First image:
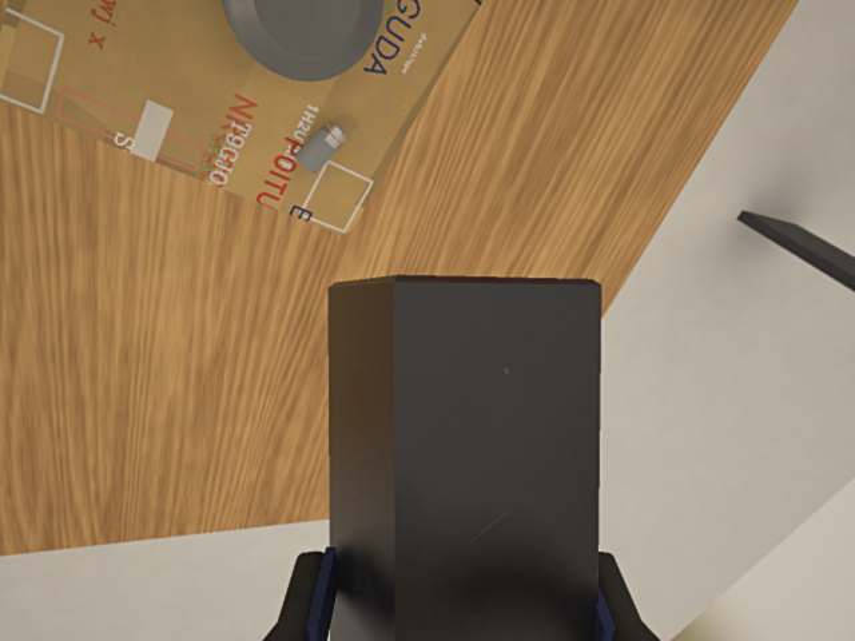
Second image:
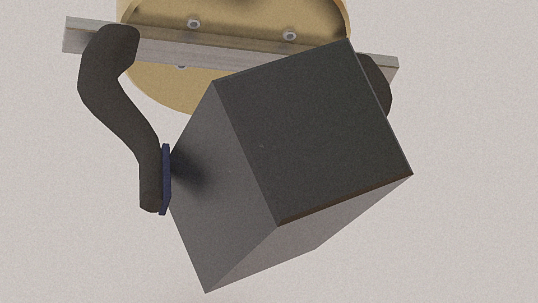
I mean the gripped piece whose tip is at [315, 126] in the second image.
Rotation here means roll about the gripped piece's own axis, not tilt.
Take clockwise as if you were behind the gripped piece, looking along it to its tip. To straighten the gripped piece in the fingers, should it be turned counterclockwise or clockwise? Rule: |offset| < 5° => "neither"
counterclockwise

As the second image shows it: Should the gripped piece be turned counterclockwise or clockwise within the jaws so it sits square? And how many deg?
clockwise, 25°

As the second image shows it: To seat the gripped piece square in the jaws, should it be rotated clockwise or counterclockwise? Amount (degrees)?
clockwise, 25°
